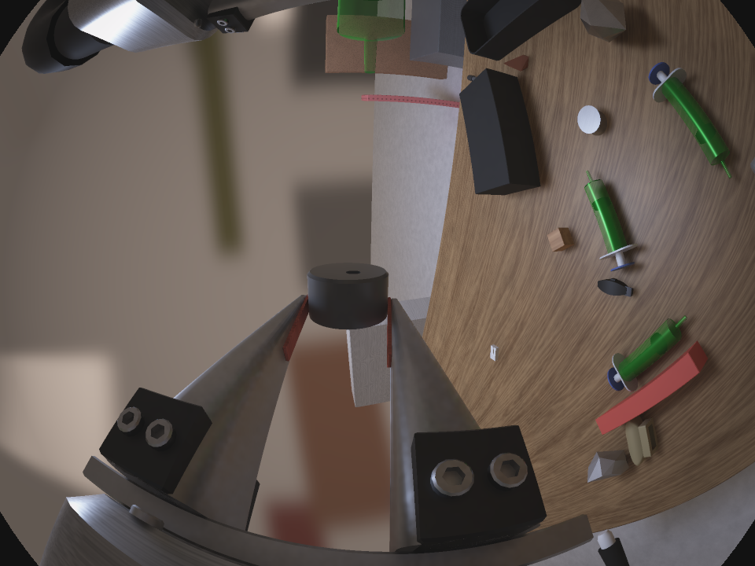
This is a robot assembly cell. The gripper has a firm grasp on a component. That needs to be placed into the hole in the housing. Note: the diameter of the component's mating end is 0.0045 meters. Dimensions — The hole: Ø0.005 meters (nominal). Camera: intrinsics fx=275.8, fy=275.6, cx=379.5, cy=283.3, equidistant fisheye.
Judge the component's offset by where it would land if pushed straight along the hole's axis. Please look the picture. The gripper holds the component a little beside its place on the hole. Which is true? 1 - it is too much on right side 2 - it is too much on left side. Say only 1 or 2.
1

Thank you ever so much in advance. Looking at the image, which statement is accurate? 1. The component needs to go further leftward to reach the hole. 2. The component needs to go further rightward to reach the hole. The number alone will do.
1

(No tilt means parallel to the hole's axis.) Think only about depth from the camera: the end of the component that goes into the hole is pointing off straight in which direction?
Away from the camera

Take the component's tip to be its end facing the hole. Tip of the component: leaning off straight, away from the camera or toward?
Away

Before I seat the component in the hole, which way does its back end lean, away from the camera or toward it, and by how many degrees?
Toward the camera, by 14 degrees.
